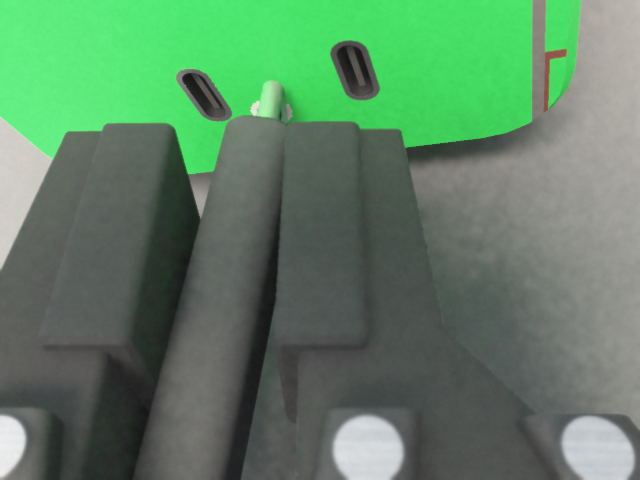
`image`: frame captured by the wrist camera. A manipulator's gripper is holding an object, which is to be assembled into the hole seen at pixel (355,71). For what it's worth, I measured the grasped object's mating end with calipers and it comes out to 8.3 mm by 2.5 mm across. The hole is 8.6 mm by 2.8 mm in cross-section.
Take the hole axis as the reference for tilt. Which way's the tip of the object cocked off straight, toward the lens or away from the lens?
Toward

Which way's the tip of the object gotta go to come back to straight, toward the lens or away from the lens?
Away

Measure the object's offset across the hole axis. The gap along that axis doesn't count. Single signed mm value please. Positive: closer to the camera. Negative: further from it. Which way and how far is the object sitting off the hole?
-6

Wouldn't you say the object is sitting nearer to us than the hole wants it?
No

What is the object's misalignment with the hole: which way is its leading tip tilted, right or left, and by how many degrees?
Right, 5 degrees

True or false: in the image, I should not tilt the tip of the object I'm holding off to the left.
False

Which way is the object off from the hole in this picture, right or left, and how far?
Left, 9 mm

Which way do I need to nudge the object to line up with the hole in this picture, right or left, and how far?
Right, 9 mm

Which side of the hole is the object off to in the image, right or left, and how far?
Left, 9 mm

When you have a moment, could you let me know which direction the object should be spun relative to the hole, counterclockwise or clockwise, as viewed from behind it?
Counterclockwise

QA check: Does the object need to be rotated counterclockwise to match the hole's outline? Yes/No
Yes

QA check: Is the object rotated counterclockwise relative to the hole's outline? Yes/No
No
